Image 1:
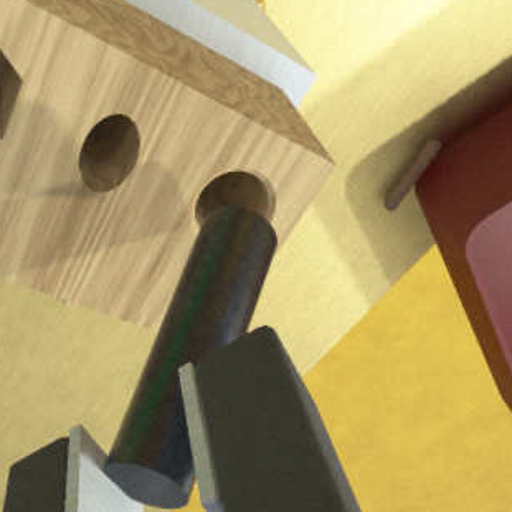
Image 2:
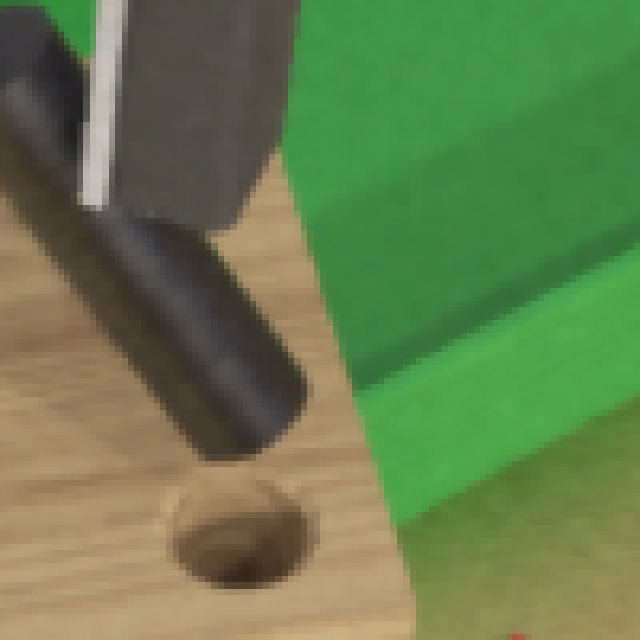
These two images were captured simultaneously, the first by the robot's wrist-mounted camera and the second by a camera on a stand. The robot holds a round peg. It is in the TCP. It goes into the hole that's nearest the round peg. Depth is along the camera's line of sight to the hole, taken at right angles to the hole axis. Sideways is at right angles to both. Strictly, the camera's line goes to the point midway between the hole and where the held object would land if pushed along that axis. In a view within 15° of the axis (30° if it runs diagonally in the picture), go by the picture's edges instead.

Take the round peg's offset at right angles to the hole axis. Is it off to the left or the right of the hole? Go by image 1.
left
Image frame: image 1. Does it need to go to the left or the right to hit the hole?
right
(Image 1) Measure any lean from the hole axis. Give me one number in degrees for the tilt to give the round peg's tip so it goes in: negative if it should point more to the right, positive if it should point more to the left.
+32°
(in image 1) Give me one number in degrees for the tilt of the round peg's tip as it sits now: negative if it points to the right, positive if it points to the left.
-32°
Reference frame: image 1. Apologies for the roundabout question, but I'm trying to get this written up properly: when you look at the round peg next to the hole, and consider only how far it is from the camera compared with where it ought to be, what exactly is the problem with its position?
It's too close to the camera
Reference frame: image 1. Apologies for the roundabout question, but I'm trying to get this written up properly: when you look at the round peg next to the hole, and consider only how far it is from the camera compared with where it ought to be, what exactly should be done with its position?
Move it farther from the camera
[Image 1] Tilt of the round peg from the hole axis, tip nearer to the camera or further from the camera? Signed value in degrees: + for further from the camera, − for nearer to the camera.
-3
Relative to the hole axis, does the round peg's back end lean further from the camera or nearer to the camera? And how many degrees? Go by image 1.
further, 3 degrees
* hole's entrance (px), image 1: [233, 211]
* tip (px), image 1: [238, 237]
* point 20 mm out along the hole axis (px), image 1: [255, 260]
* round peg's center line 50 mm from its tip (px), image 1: [158, 451]
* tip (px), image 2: [249, 412]
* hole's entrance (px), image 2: [239, 525]
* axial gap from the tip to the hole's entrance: 16 mm
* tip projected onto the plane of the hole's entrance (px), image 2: [243, 497]
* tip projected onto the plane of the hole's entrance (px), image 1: [221, 198]
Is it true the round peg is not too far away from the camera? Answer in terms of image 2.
No
